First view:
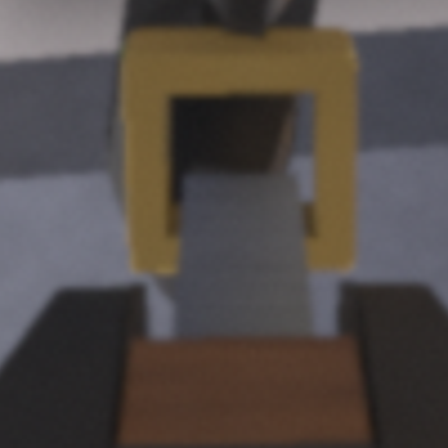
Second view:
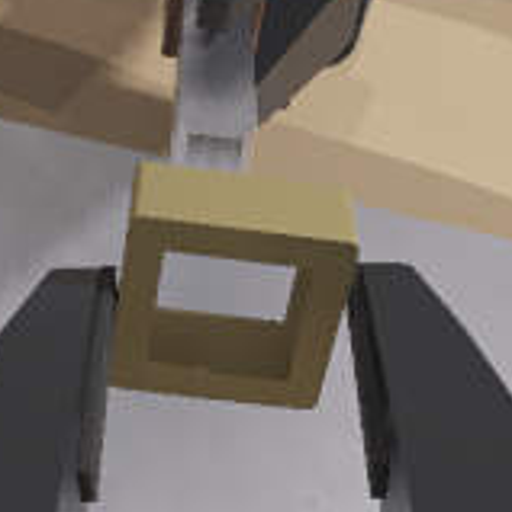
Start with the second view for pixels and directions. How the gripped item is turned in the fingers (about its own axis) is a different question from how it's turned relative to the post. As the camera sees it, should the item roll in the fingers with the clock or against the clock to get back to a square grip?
against the clock

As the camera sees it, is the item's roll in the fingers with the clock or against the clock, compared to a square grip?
with the clock

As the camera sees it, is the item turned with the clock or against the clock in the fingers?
with

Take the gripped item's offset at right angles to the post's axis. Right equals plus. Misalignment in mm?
2.3 mm
